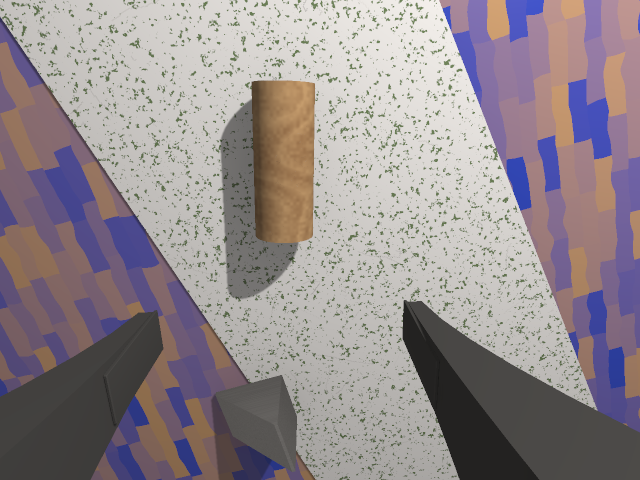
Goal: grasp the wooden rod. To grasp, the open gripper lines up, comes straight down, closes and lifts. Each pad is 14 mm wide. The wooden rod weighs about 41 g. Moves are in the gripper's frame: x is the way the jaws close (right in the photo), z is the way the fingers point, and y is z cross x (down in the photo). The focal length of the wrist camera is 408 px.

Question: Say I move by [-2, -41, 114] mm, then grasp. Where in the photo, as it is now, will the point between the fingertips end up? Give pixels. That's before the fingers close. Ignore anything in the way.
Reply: [285, 159]

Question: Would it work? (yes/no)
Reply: yes

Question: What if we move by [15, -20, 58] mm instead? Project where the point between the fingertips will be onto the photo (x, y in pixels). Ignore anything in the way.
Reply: [320, 217]

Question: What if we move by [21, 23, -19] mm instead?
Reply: [355, 423]

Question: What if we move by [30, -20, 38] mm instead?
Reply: [362, 229]

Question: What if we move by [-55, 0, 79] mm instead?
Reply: [180, 252]
